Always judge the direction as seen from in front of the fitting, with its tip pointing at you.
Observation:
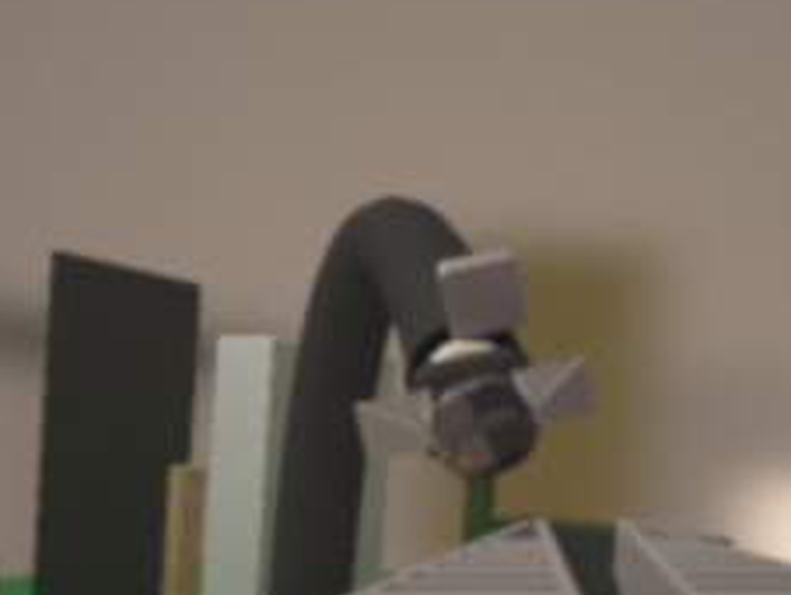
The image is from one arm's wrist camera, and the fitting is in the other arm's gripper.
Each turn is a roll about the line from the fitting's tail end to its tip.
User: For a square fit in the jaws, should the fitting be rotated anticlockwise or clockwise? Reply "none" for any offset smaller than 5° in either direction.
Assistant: clockwise
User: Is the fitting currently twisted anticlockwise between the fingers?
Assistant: yes
